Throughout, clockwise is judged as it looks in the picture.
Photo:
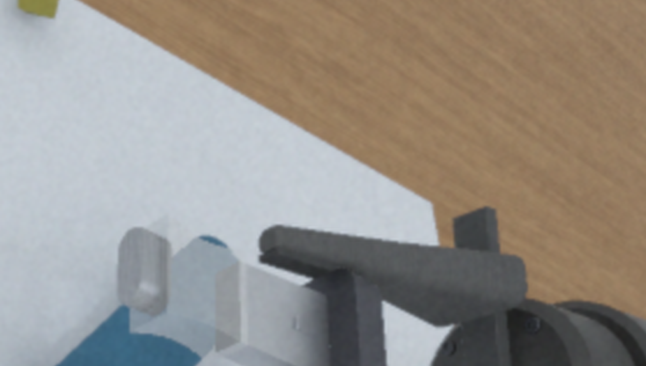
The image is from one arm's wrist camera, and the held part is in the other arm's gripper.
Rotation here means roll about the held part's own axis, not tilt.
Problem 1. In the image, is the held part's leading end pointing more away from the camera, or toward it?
toward
